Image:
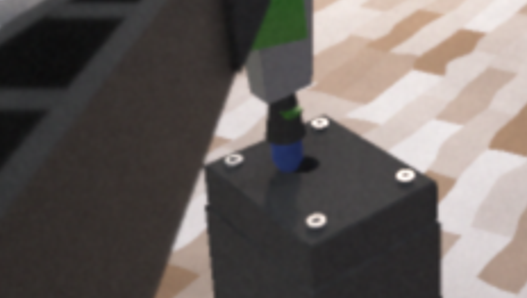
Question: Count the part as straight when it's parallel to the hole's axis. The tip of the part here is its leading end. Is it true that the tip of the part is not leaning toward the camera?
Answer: Yes
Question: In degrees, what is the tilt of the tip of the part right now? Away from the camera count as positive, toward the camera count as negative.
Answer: +4°
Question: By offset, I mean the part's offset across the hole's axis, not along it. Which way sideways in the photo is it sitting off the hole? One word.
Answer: left
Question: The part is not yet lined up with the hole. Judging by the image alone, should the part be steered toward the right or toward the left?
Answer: Toward the right
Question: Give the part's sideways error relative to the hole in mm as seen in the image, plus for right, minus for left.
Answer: -3.8 mm
